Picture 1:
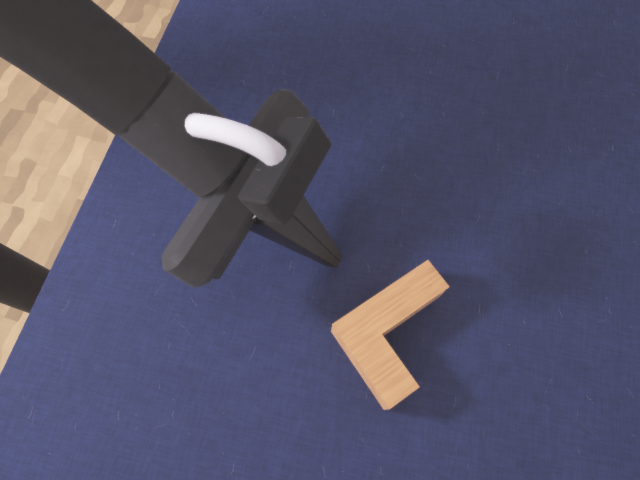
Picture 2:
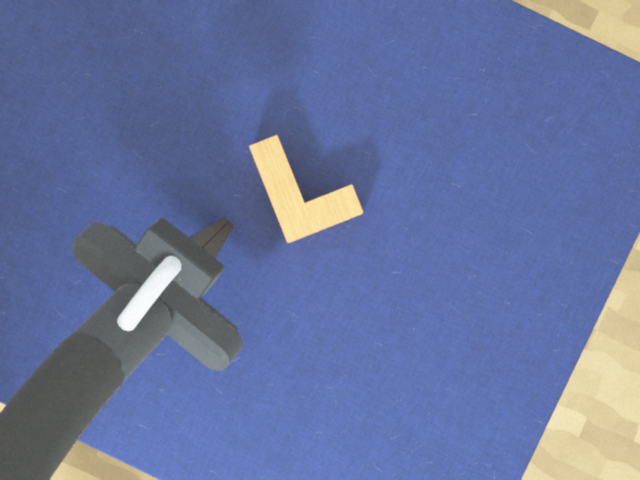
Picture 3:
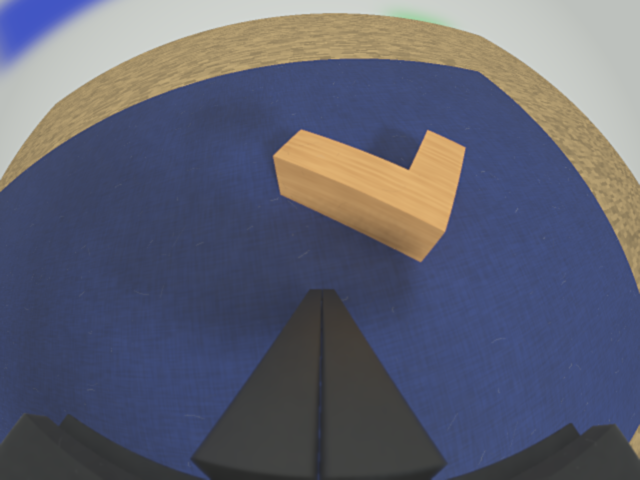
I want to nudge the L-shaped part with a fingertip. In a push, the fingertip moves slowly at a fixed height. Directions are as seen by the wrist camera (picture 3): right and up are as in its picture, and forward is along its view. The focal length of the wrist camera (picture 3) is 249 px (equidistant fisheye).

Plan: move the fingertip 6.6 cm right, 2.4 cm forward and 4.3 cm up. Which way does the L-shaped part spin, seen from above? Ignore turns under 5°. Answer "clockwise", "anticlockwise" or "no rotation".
anticlockwise

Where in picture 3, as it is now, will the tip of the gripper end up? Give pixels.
(436, 212)

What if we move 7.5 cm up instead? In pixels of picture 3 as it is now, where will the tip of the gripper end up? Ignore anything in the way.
(321, 136)

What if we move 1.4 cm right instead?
(354, 300)
